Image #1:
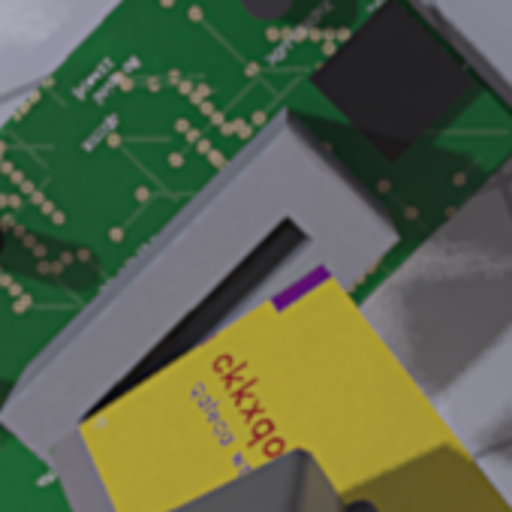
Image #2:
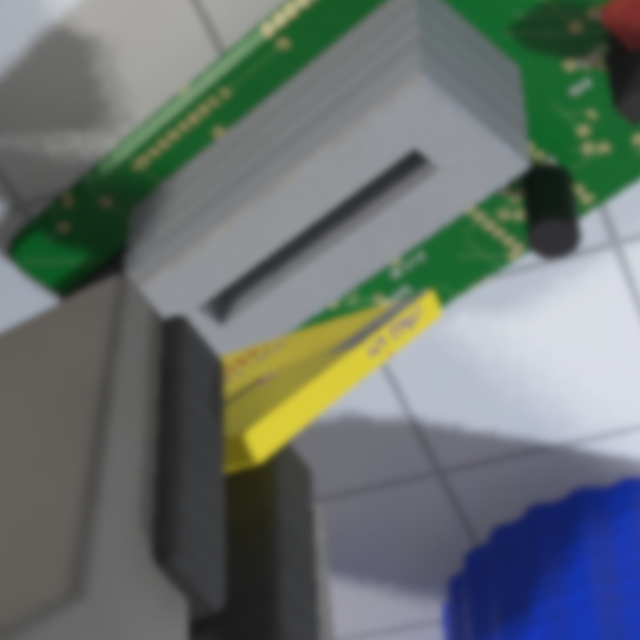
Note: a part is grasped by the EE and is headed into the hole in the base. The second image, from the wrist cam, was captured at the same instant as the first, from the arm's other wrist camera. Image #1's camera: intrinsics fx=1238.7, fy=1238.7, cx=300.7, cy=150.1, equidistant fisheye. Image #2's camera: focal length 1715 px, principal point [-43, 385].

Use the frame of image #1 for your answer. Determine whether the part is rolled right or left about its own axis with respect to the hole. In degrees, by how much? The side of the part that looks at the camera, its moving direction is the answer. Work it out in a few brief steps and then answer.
Across its leading end, its midline runs from [53, 453] to [326, 270]
Matched to the hole, that would run from [79, 471] to [306, 247]
So it's rolled about 15° right
Final answer: right, 15°

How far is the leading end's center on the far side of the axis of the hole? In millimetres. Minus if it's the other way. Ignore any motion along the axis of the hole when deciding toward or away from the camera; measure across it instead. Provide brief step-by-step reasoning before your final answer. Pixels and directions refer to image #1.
Image #1: leading end at [189, 363], hole at [191, 334]
Image #2: leading end at [303, 343], hole at [312, 242]
Let g be the gap along the axis, d the offset away from image #1's camera, and s the offset to the right in image #1
s ≈ 0.2 mm
In image #1 it looks 2.1 mm out along the axis: 0.3 g + 0.95 d = 2.1
In image #2 it looks 8.0 mm out along the axis: 0.65 g - 0.74 d - 0.16 s = 8.0
Solving: g = 10.9 mm, d = -1.2 mm
Final answer: -1.2

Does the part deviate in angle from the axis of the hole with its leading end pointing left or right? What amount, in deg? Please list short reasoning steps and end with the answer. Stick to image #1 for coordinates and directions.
Leading end at [189, 363]
10 mm back along its center line: [242, 456]
If it were straight, that would be at [179, 412]
The difference has a component of 72.2 px right
At about 15.31 px/mm, that's 72.2 / 15.31 = 4.7 mm
Its tail end leans asin(4.7 / 10) = 28° that way, so its leading end points left
Final answer: left, 28°
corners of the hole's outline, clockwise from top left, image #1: [75, 421], [287, 214], [314, 240], [102, 445]
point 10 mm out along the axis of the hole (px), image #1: [183, 374]
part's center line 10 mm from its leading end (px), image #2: [247, 382]
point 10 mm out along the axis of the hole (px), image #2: [310, 323]
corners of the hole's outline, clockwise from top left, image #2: [196, 308], [415, 147], [441, 169], [221, 326]
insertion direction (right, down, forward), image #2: [0.16, -0.71, 0.69]
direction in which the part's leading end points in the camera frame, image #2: [0.57, -0.32, 0.76]
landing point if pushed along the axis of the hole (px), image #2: [306, 253]
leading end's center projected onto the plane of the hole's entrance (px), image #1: [197, 319]
